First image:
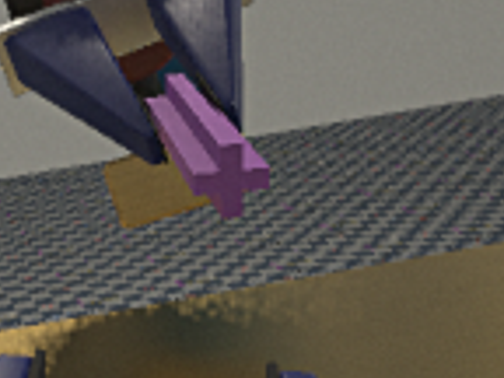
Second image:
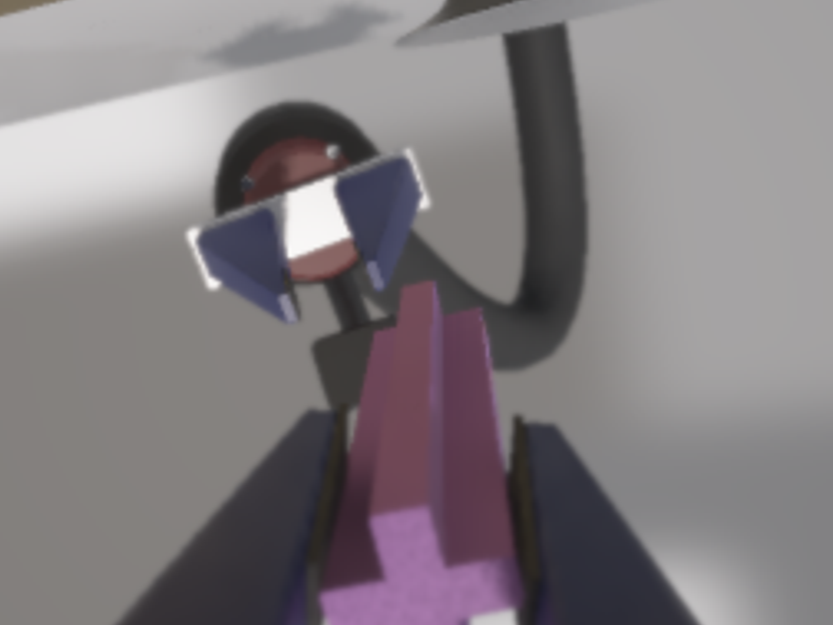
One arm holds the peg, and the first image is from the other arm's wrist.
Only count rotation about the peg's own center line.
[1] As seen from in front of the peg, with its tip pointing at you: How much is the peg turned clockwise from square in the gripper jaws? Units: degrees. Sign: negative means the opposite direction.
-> +16.4
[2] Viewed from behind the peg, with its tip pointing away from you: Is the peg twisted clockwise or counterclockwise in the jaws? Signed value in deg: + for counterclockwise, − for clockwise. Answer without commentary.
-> +16.4
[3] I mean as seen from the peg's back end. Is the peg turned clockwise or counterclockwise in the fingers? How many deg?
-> counterclockwise, 16.4°
